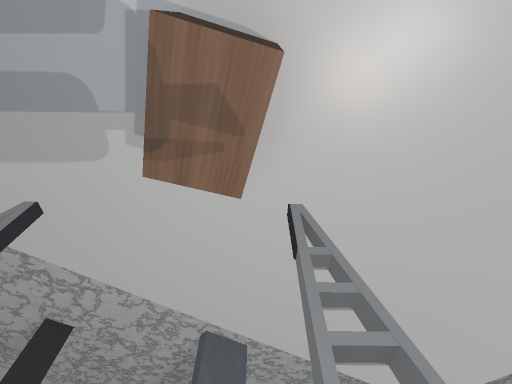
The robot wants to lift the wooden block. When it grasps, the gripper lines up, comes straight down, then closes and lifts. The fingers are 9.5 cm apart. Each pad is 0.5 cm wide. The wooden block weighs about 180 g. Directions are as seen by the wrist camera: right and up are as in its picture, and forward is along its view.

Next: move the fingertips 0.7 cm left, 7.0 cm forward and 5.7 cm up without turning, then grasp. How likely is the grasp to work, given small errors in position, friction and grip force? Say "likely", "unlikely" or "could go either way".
could go either way

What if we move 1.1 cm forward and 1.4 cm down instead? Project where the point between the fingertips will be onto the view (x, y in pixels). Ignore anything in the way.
(173, 238)

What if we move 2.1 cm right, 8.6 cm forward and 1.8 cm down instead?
(236, 226)

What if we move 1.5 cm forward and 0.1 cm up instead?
(175, 203)

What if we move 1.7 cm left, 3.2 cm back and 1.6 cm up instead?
(55, 156)

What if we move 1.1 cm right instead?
(193, 208)

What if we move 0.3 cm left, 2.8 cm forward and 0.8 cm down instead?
(178, 220)

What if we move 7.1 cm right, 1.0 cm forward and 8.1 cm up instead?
(338, 16)
